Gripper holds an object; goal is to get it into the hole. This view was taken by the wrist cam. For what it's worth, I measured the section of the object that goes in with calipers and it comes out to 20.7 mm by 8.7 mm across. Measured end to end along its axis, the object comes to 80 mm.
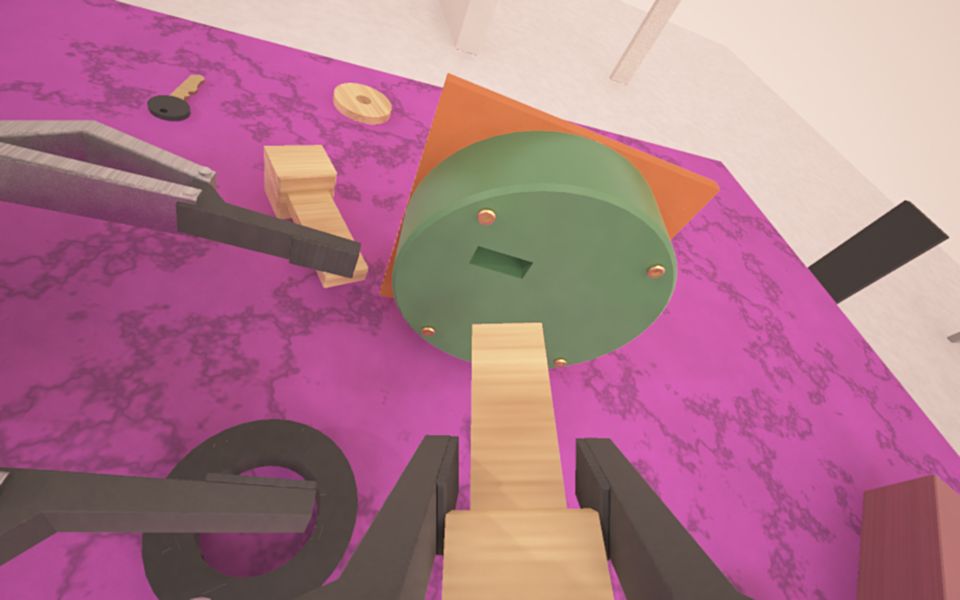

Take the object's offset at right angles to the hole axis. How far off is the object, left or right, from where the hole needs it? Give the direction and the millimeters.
2 mm right
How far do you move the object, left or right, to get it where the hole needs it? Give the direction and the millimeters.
2 mm left
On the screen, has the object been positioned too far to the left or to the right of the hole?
It has been positioned too far to the right.
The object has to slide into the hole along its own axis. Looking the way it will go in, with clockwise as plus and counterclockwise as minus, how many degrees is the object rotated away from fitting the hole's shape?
-23°
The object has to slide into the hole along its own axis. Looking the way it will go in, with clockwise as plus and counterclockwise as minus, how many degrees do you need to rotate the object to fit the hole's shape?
+23°
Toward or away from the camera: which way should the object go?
Away from the camera
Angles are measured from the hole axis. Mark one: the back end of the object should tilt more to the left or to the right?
left
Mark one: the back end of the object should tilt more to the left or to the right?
left
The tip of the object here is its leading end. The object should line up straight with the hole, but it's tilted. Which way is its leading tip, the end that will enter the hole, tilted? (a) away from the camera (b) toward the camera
a
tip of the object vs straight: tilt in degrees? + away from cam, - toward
+5°
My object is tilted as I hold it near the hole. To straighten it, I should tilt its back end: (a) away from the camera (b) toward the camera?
a
